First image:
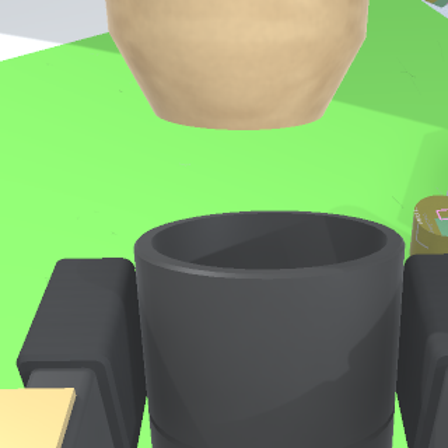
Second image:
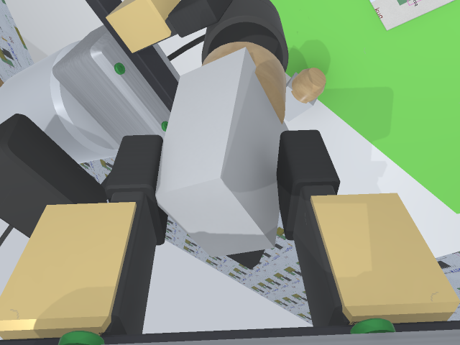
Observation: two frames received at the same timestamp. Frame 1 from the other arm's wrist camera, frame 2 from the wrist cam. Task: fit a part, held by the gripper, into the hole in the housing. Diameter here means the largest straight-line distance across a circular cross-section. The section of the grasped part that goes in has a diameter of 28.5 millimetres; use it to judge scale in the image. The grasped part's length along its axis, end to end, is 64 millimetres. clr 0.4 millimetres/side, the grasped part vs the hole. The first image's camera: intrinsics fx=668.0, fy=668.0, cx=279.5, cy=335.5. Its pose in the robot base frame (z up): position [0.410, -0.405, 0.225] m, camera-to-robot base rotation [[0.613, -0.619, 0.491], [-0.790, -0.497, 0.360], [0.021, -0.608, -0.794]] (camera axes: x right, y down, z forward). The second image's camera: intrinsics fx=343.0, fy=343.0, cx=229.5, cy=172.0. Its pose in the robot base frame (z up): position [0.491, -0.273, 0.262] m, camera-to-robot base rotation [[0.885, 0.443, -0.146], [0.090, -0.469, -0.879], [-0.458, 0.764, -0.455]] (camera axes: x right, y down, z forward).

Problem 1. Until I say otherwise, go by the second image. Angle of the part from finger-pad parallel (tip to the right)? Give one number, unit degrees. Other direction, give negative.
10

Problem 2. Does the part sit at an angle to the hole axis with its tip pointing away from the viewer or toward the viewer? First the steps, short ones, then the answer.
If it were straight, the part would be seen about 26° from end-on
It's seen about 31° from end-on
Its back end leans 31 - 26 = 5° away from the viewer, so its tip points toward the viewer
=> toward

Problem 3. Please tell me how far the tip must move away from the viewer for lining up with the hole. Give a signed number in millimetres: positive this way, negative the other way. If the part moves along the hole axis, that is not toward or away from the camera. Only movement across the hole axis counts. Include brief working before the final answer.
The second image: tip at (244, 69), hole at (244, 61)
The first image: tip at (239, 110), hole at (269, 236)
Let g be the gap along the axis, d the offset away from the second image's camera, and s the offset to the right in the second image
s ≈ 0.0 mm
In the second image it looks 2.7 mm out along the axis: 0.41 g + 0.91 d = 2.7
In the first image it looks 14.8 mm out along the axis: 0.97 g - 0.1 d + 0.21 s = 14.8
Solving: g = 14.9 mm, d = -3.7 mm
=> 3.7

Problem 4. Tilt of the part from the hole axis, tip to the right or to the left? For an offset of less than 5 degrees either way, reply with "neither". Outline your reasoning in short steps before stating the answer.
Tip at (244, 69)
50 mm back along its center line: (224, 177)
If it were straight, that would be at (247, 164)
The difference has a component of 23.5 px to the left
At about 4.14 px/mm, that's 23.5 / 4.14 = 5.7 mm
Its back end leans asin(5.7 / 50) = 7° that way, so its tip points to the right
=> right

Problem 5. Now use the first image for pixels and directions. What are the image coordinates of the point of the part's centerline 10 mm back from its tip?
(238, 17)

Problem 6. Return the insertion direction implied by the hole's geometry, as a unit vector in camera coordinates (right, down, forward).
[0.01, 0.93, 0.37]

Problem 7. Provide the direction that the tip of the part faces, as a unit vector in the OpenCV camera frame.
[-0.02, 0.87, 0.50]

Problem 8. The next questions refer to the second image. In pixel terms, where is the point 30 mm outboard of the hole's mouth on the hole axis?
(245, 101)

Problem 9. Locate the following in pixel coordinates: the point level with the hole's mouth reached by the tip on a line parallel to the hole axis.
(244, 51)

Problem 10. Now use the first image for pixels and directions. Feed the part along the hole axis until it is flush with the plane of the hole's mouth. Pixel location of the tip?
(242, 233)

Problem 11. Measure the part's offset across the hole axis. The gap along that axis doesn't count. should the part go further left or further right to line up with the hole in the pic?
further right

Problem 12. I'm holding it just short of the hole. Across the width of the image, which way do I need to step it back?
To the right.
